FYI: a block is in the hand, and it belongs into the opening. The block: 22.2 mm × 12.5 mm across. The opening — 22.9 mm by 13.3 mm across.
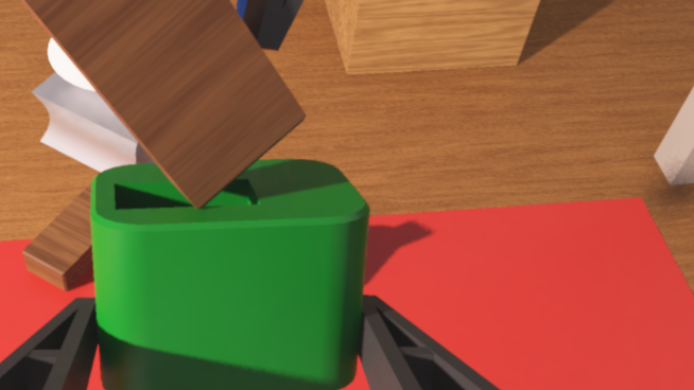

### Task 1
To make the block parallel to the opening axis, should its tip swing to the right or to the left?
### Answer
left
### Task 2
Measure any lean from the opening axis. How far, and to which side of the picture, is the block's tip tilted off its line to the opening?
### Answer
34° to the right
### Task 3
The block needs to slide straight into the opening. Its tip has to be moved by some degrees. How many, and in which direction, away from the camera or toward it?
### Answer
16 degrees, toward the camera.
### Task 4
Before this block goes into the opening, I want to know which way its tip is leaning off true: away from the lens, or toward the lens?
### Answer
Away from the lens
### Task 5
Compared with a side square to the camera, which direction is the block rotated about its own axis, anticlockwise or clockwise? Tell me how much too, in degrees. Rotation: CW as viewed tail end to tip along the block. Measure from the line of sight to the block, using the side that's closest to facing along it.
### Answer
anticlockwise, 7°
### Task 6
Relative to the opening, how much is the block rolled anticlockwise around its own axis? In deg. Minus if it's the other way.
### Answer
13
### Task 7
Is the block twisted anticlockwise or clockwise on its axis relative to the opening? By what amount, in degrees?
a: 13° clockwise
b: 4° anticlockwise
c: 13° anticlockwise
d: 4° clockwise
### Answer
c
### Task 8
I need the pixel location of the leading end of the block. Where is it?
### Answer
(239, 154)
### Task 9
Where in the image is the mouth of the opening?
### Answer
(184, 193)
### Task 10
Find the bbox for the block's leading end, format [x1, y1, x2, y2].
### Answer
[180, 104, 302, 207]
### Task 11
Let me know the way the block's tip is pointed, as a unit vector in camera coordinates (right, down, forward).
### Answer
[0.56, 0.62, 0.55]
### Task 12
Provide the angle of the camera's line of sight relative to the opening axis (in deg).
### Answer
71°
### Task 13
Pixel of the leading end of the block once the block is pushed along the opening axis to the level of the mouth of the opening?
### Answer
(239, 192)
